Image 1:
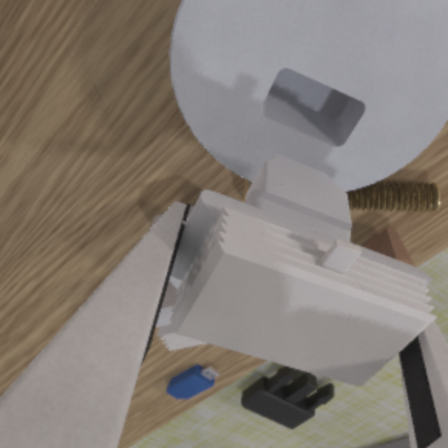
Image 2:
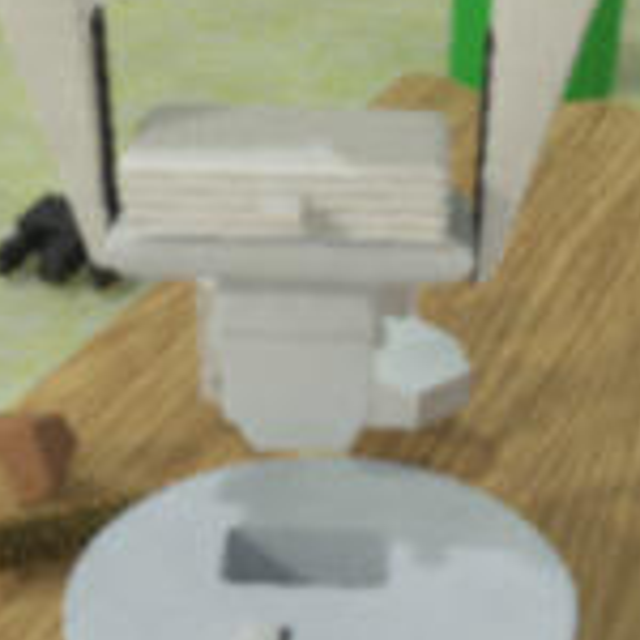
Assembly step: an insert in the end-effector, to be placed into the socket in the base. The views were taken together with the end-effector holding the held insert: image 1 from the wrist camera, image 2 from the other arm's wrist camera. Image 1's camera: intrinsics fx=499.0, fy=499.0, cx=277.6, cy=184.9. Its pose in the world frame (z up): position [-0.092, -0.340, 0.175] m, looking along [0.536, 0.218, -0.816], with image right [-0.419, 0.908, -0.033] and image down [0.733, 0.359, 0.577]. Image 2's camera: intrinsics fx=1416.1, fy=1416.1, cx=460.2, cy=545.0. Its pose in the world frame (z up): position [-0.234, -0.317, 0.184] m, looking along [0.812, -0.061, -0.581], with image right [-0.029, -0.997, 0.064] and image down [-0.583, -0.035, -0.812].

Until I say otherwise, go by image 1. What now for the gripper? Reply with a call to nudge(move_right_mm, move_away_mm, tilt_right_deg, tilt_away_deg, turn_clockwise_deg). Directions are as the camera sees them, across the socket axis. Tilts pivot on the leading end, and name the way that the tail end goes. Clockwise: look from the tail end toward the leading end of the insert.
nudge(5.5, -13.8, -1, -2, -1)
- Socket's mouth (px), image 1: [313, 109]
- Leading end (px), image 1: [296, 174]
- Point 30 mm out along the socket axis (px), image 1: [315, 162]
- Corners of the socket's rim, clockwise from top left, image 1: [281, 65], [369, 104], [341, 149], [257, 113]
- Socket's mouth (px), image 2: [306, 556]
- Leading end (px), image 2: [303, 438]
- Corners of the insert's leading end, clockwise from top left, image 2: [259, 425], [350, 426], [347, 451], [254, 449]
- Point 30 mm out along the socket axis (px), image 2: [306, 408]
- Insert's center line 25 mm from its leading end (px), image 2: [298, 308]
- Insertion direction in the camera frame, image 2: [-0.06, 0.81, 0.58]
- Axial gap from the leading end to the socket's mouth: 0.0153 m
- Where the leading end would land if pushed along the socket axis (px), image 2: [303, 508]
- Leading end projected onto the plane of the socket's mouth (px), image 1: [296, 148]
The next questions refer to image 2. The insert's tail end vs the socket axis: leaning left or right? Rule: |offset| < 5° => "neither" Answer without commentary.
neither
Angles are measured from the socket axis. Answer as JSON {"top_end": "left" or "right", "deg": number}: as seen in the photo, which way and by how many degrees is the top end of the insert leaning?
{"top_end": "left", "deg": 2}
